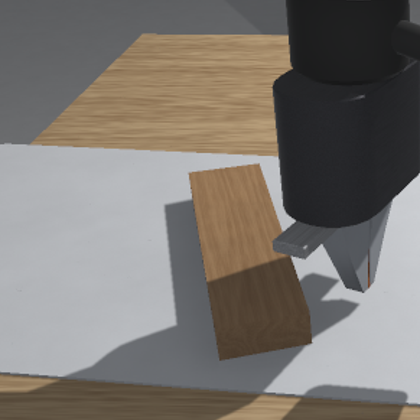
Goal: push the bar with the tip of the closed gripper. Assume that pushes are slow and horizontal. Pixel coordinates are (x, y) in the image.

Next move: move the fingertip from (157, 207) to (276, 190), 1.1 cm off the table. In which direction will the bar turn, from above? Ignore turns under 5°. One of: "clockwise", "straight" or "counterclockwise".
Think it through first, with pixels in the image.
In the image, it goes mostly right.
The center of mass is at (242, 247).
The push's line passes above the center of mass.
Pushing right, above the center of mass, turns it clockwise.
Answer: clockwise
